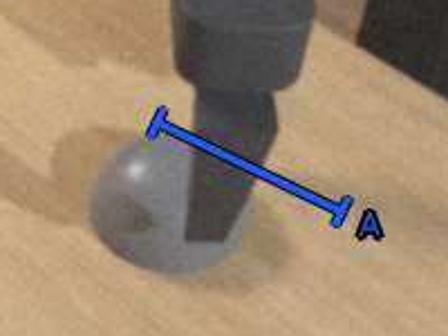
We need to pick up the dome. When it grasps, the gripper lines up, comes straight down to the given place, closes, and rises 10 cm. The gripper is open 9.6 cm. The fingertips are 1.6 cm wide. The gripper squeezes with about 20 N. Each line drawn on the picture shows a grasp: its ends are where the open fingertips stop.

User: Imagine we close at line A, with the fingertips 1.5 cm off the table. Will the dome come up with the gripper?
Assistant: No.
